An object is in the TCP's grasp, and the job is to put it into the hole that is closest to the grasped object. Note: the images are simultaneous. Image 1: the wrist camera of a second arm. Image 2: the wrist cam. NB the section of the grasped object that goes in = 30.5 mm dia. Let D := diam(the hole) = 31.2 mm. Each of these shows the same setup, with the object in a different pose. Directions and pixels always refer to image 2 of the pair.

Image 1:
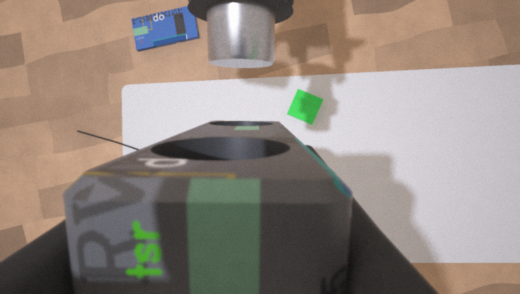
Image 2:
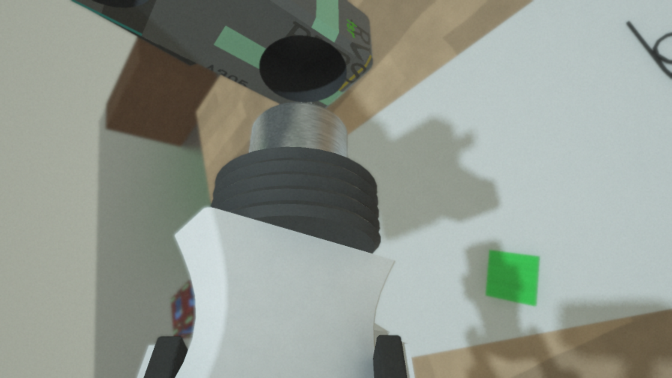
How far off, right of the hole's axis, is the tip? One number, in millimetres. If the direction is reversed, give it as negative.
0.0

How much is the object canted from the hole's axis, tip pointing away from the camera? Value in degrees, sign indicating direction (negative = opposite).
0

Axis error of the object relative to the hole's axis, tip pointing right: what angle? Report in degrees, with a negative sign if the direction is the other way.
0

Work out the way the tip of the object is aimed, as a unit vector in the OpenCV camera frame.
[-0.01, -0.87, 0.50]

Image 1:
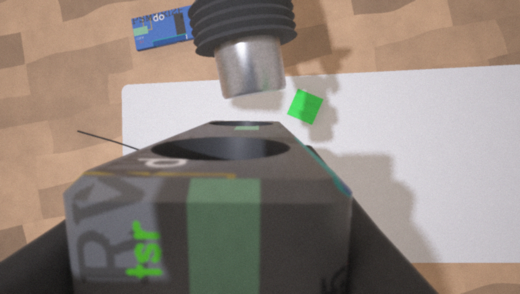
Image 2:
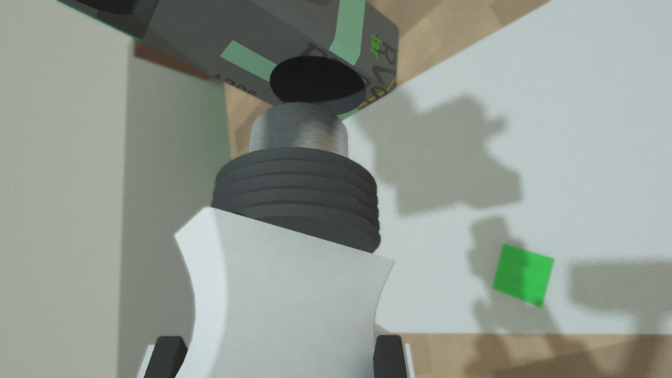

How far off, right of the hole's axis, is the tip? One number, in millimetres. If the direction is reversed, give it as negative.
-3.4

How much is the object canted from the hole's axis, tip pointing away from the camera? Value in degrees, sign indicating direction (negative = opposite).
9

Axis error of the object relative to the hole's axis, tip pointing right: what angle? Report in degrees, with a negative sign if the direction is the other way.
-5

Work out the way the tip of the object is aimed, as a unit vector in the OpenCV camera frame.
[-0.01, -0.87, 0.50]

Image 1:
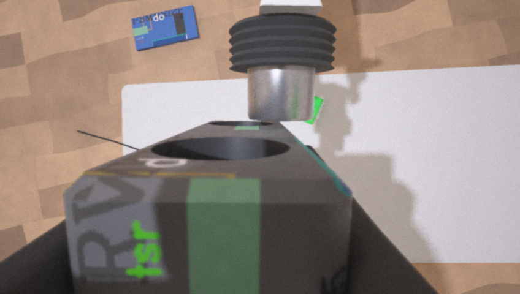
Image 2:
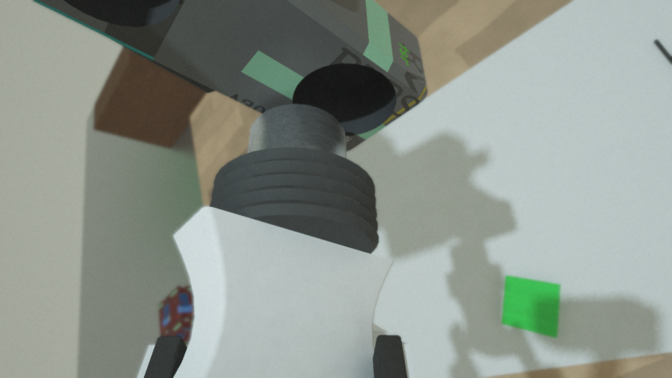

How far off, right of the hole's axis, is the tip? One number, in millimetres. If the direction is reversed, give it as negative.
-14.1

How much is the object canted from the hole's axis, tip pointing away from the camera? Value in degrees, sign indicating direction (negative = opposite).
1

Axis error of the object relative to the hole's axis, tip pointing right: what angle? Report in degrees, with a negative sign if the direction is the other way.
0

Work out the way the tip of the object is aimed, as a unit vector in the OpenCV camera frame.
[-0.01, -0.86, 0.51]

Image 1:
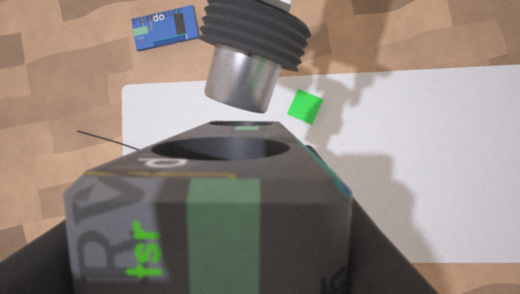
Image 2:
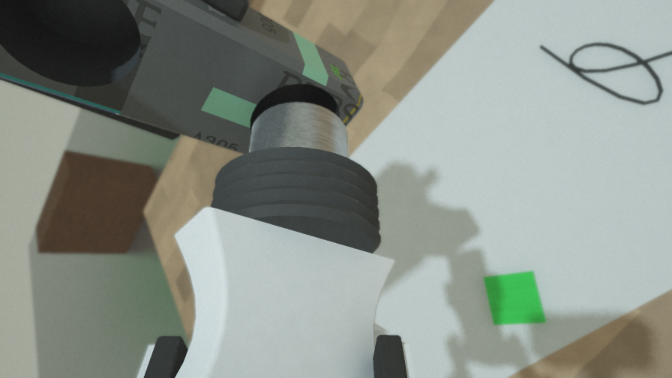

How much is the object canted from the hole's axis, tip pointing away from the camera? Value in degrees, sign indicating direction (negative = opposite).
-8

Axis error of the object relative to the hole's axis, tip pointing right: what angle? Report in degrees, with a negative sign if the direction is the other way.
15

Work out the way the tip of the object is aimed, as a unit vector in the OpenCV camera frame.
[-0.01, -0.87, 0.50]
